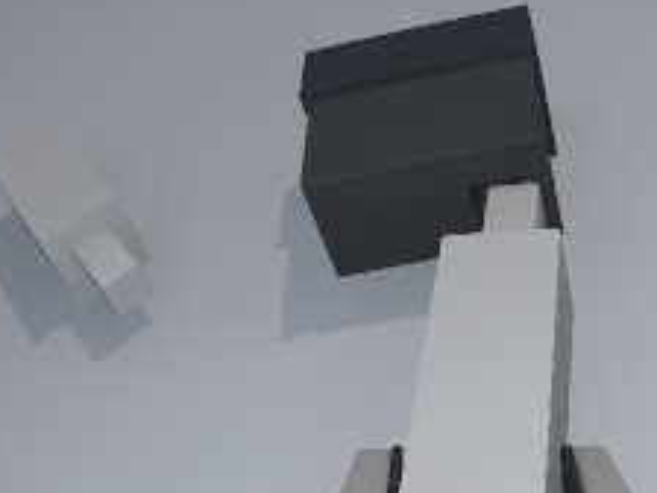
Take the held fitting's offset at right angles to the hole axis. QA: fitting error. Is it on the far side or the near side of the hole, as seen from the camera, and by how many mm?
Near side, 1 mm

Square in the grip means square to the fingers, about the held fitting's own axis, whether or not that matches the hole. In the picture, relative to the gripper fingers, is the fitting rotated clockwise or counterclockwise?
It's rotated counterclockwise.

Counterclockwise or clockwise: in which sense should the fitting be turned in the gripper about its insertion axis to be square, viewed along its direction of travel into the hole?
Clockwise

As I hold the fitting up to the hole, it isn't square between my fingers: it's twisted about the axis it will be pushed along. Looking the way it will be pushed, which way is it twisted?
Counterclockwise

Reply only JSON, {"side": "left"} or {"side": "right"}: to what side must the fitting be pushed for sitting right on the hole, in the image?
{"side": "left"}

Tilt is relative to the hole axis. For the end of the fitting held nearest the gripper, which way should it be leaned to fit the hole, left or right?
right

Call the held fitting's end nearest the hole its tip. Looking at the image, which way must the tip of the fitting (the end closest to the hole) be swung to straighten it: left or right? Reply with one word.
left

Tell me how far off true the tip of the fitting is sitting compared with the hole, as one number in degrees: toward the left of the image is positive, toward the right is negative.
-9°
